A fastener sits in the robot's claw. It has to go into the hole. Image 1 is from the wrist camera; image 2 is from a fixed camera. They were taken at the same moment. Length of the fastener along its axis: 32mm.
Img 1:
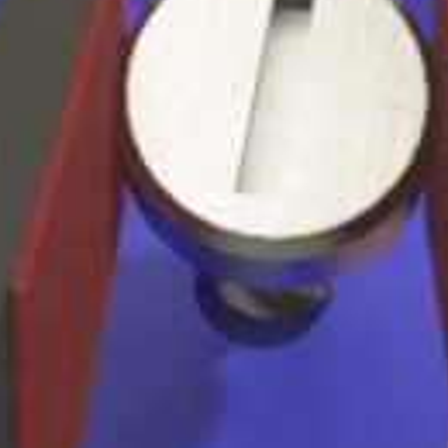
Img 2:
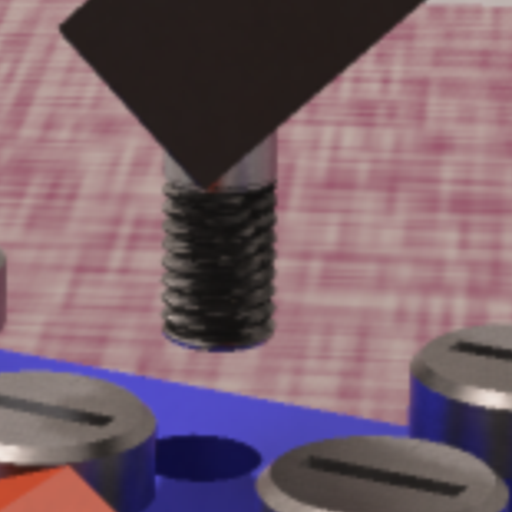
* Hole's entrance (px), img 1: (262, 276)
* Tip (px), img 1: (273, 252)
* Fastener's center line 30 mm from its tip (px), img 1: (276, 98)
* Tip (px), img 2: (218, 333)
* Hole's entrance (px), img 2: (198, 457)
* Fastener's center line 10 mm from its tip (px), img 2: (219, 222)
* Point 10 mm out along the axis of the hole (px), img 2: (199, 348)
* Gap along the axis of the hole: 11 mm
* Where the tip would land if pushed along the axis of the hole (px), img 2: (216, 456)
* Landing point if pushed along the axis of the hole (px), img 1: (272, 295)
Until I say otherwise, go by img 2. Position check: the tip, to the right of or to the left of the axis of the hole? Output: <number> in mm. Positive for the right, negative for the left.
+2
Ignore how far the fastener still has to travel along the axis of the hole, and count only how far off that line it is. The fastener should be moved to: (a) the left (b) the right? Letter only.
a
